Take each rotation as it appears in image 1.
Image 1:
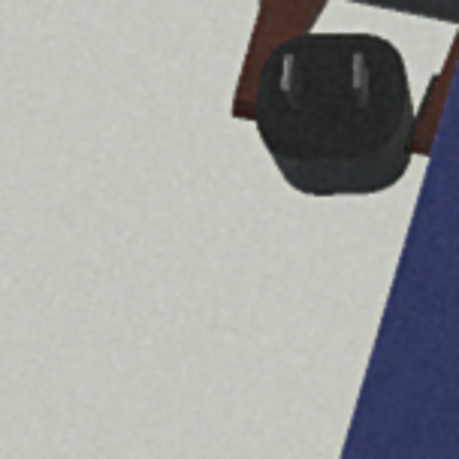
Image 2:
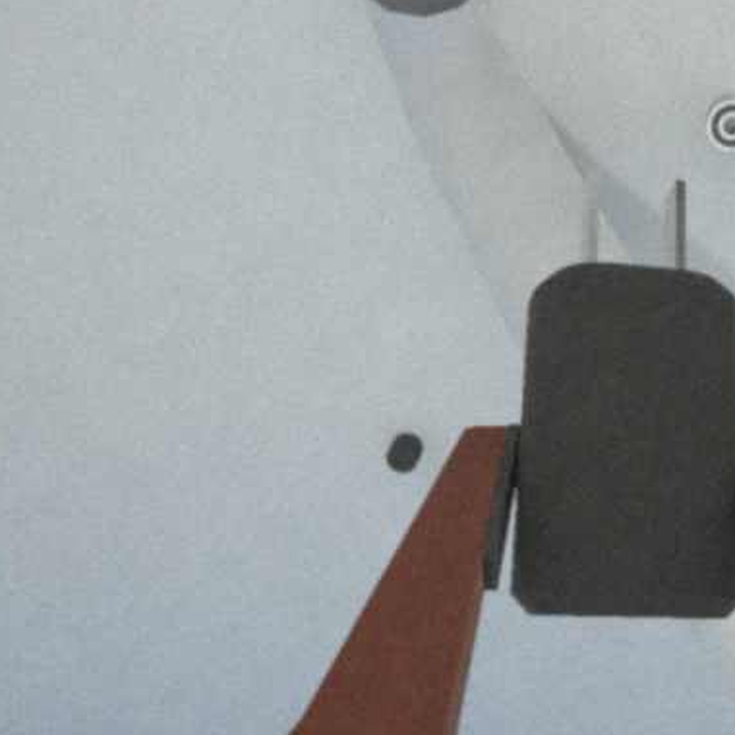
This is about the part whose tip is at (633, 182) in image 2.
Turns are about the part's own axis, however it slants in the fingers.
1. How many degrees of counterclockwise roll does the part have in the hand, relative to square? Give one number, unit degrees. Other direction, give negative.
13
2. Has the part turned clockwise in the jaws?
no
